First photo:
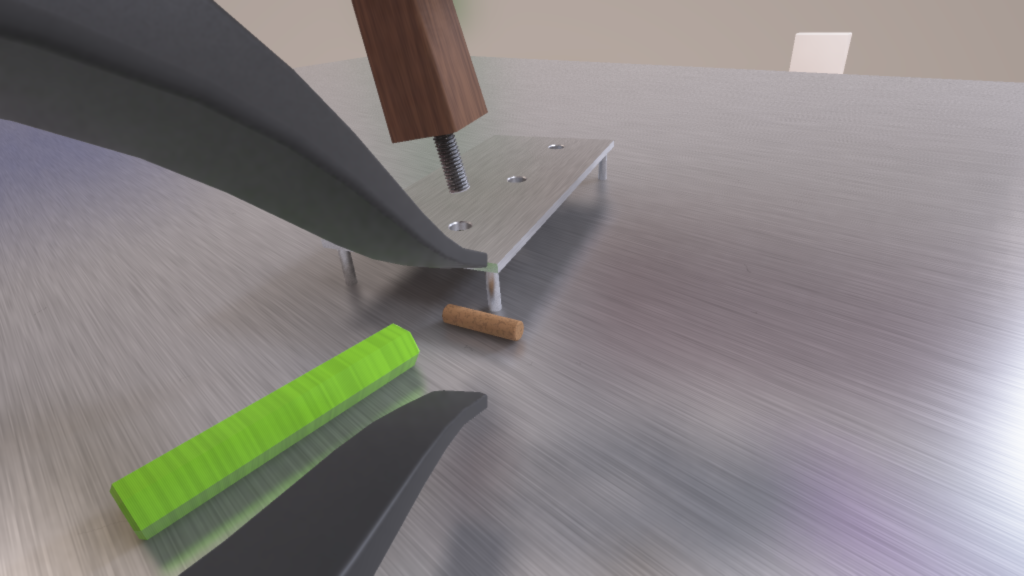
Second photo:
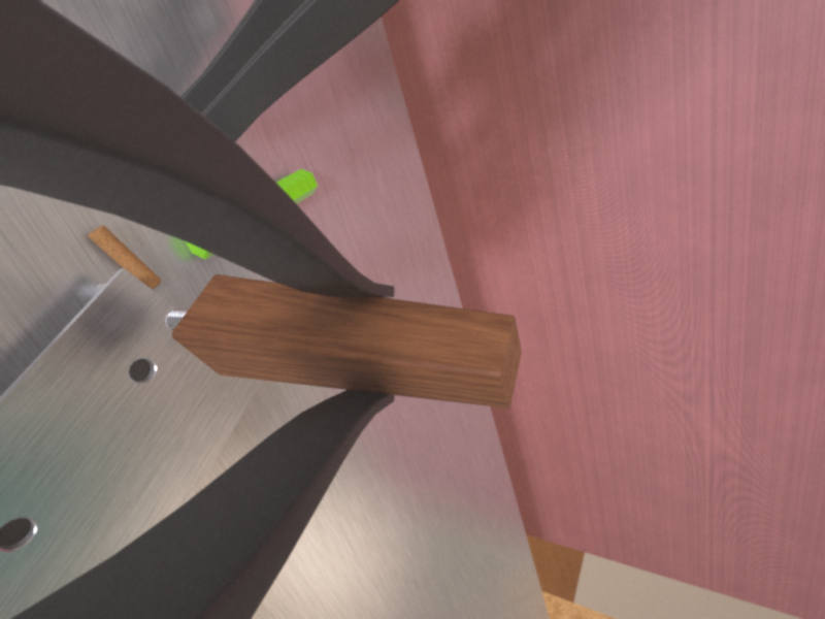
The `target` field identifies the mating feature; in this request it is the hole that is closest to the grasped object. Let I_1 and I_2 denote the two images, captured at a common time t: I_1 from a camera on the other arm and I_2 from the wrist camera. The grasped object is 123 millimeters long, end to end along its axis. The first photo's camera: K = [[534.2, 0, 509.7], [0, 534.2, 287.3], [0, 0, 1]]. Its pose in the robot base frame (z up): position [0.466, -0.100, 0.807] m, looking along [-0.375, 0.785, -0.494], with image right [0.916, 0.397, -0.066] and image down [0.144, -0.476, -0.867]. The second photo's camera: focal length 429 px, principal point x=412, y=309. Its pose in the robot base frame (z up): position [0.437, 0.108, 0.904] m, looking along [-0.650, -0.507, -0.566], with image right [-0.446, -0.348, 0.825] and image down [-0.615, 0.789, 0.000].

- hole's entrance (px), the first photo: x=460, y=225
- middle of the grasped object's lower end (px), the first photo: x=459, y=189
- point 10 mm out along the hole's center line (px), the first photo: x=457, y=203
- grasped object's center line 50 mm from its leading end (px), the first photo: x=415, y=43
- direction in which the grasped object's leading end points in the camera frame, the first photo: [0.24, 0.86, 0.45]
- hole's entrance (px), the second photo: x=142, y=370
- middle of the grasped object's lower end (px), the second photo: x=174, y=319
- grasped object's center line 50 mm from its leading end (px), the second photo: x=280, y=333
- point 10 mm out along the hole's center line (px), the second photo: x=155, y=372
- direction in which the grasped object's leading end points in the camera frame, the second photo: [-0.90, -0.07, 0.42]
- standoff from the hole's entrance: 22.4 mm
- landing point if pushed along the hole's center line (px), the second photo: x=145, y=319
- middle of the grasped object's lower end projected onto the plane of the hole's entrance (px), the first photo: x=466, y=245

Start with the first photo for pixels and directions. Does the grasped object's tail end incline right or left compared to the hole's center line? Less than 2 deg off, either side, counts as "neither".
left

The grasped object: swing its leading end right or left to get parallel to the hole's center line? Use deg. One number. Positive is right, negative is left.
-10

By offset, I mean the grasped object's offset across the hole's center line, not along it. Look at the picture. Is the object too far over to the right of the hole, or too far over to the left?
right

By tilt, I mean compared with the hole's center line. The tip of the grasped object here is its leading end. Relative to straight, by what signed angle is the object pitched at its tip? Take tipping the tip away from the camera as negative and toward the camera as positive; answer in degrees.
+3°

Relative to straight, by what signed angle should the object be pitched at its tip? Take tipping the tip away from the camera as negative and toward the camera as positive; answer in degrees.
-3°

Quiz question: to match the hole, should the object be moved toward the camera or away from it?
Away from it

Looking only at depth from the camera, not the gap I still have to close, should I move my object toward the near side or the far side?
Toward the far side.

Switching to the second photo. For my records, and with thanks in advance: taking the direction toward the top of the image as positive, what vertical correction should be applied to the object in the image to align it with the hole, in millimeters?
-20.1 mm
